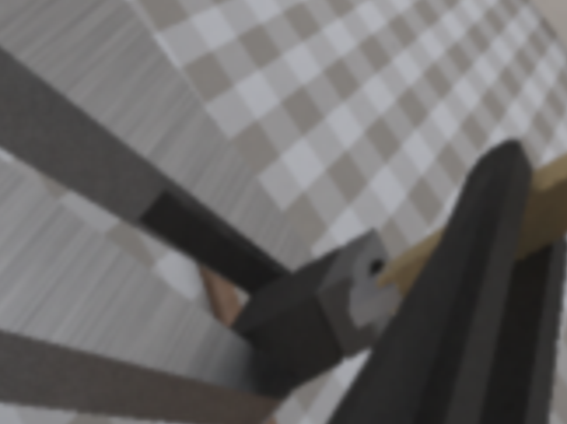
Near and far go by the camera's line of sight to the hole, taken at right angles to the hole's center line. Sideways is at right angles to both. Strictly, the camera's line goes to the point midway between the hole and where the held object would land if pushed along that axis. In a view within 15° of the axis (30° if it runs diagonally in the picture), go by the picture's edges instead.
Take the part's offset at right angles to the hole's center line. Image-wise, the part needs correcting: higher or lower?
Higher
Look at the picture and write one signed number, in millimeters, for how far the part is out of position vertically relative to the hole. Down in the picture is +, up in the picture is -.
+1.6 mm
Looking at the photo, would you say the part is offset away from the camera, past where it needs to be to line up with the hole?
No
